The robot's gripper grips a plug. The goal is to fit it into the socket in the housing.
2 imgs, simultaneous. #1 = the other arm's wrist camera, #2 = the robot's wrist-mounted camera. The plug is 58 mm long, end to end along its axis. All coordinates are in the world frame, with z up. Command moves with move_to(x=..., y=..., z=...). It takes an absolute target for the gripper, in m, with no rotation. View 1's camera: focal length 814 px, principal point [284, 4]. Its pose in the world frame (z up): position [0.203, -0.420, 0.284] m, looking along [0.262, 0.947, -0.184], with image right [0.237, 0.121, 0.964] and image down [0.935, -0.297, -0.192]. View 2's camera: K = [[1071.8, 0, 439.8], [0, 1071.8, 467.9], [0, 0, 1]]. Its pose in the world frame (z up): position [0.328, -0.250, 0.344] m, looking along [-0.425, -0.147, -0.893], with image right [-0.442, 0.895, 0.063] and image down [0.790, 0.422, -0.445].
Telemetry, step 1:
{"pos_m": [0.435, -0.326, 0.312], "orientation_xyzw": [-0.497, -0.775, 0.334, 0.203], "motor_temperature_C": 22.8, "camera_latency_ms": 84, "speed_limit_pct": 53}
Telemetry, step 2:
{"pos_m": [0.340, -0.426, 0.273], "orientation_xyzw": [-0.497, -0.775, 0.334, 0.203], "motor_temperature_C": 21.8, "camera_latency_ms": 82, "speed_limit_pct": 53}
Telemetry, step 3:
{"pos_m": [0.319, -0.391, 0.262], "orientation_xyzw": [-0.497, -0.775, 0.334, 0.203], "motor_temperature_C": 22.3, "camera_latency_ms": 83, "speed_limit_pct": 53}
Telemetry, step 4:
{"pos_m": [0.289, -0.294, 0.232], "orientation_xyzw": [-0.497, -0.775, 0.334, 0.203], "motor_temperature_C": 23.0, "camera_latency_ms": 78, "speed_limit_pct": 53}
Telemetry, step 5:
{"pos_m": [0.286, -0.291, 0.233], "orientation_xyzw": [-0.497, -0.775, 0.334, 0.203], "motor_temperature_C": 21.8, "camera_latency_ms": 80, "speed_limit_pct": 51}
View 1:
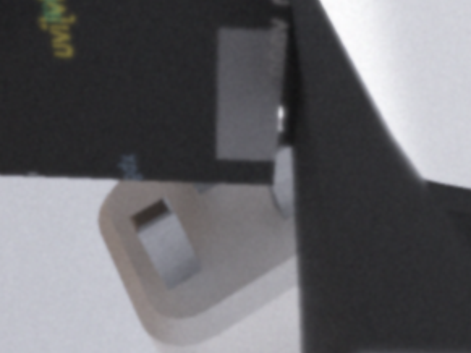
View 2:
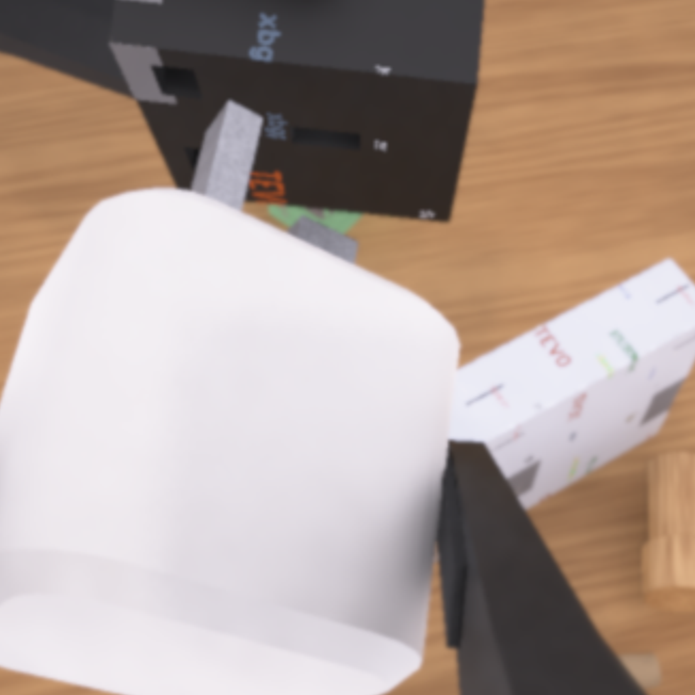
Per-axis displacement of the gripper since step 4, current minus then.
[-0.003, 0.003, 0.001]
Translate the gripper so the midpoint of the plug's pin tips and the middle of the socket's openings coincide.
move_to(x=0.275, y=-0.298, z=0.232)
